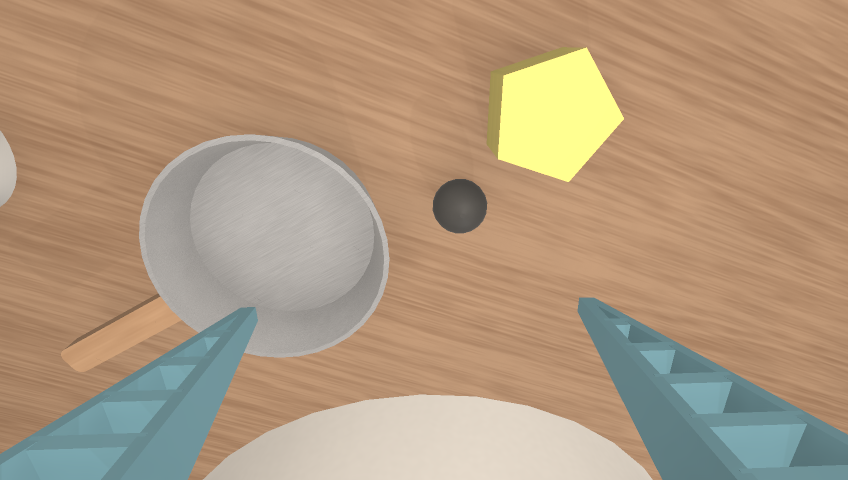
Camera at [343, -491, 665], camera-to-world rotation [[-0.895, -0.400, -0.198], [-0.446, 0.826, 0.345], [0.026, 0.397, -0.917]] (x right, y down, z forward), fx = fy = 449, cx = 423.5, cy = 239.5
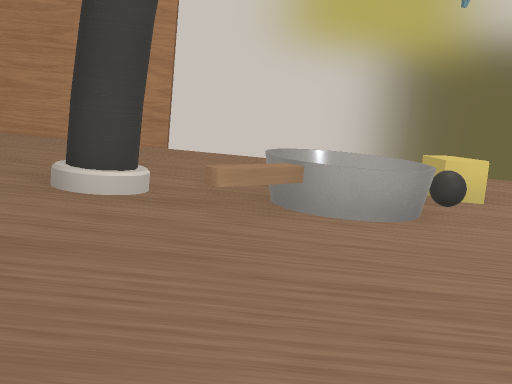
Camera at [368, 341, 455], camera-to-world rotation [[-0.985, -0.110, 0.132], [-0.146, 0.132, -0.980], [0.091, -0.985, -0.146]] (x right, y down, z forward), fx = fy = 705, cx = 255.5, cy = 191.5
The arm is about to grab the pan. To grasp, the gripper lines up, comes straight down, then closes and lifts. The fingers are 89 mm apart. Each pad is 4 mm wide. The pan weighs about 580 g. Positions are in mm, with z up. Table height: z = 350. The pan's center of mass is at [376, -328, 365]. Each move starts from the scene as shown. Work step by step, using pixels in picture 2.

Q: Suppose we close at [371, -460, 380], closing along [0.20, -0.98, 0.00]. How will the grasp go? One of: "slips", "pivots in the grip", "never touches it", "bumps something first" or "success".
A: Open fingertips: [344, 159] and [358, 167]
Their height above the table: 30 mm
Way in: a finger hits the pan at [359, 153].
Answer: bumps something first

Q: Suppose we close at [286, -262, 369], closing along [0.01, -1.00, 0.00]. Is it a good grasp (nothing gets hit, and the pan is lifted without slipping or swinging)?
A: Open fingertips: [455, 218] and [441, 201]
Their height above the table: 19 mm
Way in: clear.
Between the pads: nothing. They close 9 mm to the side of it.
Answer: No.
